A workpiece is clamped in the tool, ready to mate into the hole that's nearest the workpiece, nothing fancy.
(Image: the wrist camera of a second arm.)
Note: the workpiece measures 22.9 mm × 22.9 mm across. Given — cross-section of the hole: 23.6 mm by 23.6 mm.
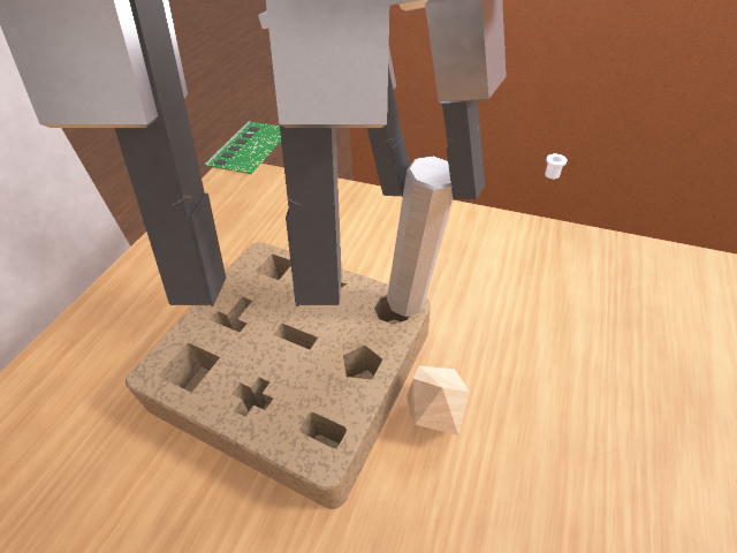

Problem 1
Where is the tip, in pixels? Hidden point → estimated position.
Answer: (405, 302)

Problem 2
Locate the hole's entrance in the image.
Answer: (393, 308)

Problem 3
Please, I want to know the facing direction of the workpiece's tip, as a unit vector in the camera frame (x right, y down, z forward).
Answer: [-0.06, 0.63, 0.78]

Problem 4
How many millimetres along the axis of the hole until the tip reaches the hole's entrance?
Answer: 5.2 mm

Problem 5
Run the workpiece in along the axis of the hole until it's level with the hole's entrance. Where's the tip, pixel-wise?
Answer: (405, 307)

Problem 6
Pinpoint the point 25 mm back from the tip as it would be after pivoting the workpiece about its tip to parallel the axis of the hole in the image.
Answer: (405, 275)

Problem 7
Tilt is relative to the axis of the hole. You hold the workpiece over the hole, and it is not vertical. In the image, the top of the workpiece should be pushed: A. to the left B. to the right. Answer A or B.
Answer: A

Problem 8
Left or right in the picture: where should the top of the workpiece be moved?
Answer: Left

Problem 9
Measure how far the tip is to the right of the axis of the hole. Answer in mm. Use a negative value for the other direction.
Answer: +7.8

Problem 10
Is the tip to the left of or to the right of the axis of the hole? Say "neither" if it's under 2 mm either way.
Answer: Right

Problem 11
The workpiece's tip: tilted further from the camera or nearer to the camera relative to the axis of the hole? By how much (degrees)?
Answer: 4 degrees further

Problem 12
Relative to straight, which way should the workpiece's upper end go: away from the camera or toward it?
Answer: Its upper end should go away from the camera.

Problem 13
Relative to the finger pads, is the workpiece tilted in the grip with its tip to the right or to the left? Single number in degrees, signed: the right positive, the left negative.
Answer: -21
